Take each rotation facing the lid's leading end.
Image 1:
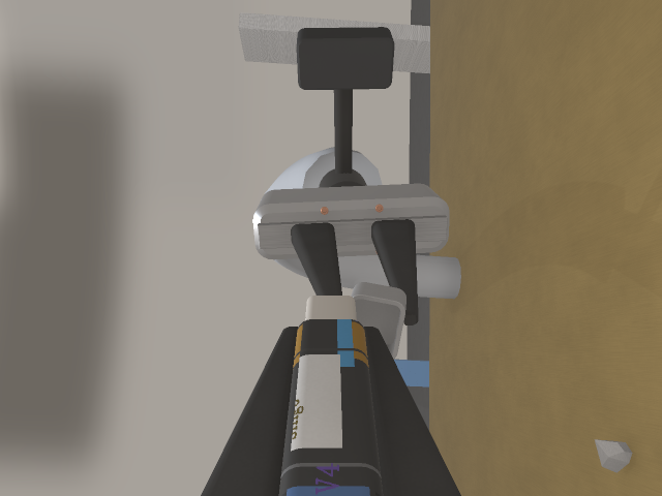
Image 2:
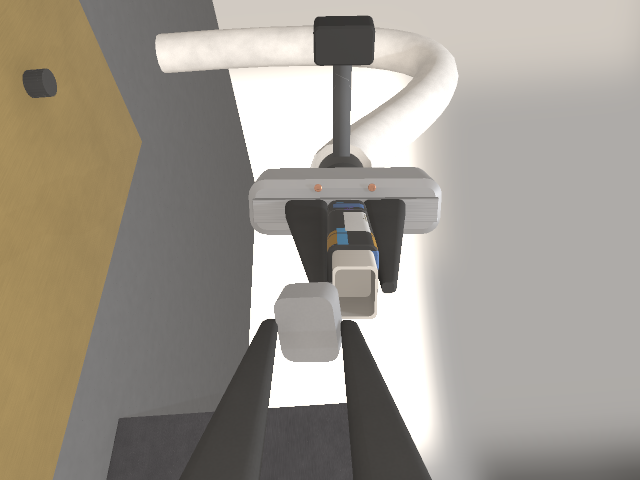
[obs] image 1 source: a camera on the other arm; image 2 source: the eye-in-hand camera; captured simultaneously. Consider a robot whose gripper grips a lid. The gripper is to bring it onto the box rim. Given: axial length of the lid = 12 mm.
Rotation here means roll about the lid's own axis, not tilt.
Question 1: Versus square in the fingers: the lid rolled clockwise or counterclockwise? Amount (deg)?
Clockwise, 9°
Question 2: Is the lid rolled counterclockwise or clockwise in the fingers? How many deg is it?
Clockwise, 9°
